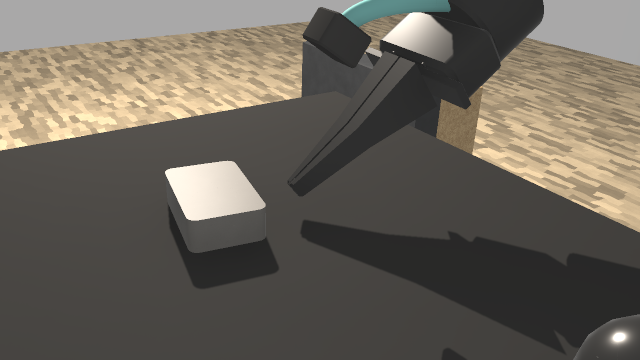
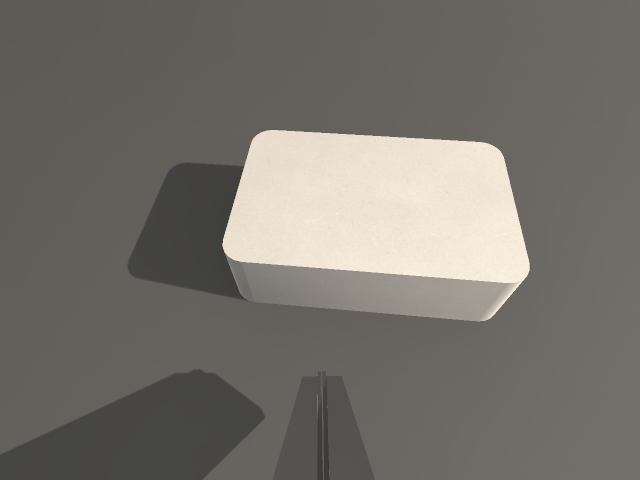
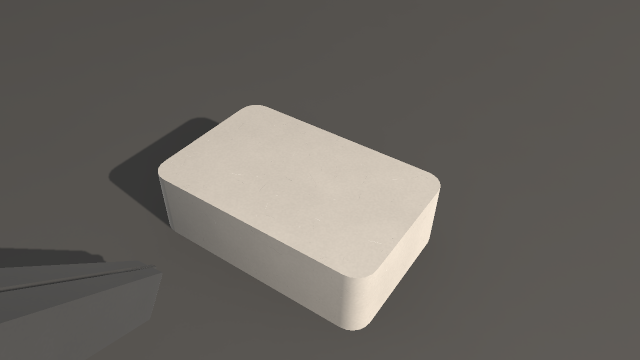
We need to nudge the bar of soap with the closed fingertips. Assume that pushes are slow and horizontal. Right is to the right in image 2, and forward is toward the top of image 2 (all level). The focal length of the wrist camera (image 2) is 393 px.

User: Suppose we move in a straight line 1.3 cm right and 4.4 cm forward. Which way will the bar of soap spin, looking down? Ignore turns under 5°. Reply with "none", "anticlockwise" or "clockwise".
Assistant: none

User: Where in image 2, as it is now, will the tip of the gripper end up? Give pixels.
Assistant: (366, 235)

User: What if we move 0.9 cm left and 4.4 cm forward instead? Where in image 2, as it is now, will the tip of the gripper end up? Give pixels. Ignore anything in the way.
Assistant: (290, 236)
